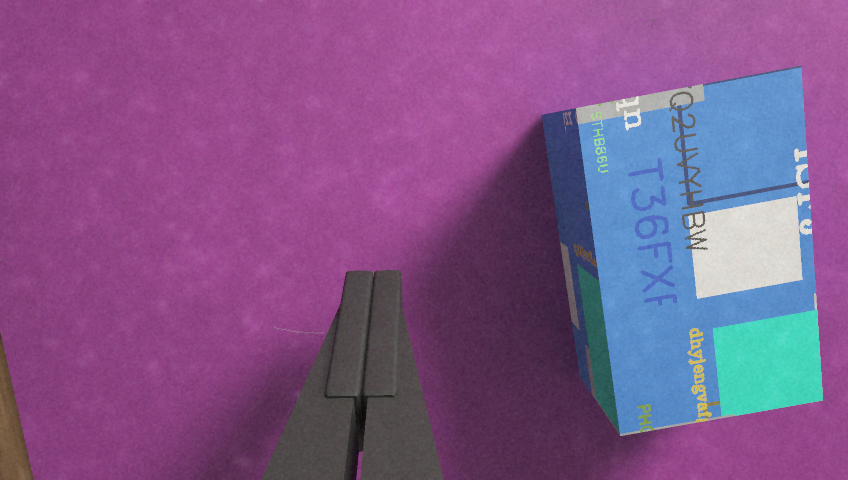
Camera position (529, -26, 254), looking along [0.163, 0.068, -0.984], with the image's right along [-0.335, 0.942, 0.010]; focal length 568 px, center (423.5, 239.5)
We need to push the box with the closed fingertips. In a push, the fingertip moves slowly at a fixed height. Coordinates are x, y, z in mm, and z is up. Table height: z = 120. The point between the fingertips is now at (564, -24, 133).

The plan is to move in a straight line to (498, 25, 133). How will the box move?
It slides, and turns clockwise by about 45° (seen from above).

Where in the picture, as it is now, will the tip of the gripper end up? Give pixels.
(703, 80)

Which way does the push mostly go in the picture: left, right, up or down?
right

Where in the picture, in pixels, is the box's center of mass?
(671, 247)

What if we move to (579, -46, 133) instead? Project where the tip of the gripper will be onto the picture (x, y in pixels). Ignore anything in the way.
(258, 324)

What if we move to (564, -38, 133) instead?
(311, 275)
